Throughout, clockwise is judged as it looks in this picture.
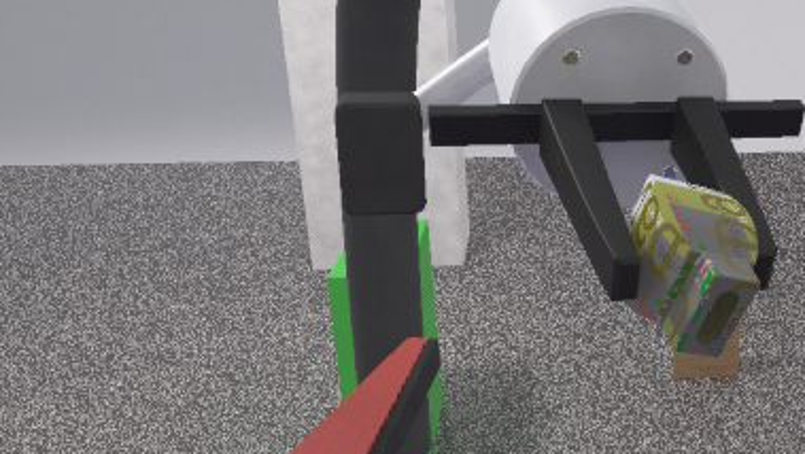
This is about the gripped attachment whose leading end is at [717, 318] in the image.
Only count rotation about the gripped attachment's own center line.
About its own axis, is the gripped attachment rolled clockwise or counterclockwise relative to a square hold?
clockwise
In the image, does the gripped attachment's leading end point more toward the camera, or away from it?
toward
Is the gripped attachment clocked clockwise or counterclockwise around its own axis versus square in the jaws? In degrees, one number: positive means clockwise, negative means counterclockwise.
18
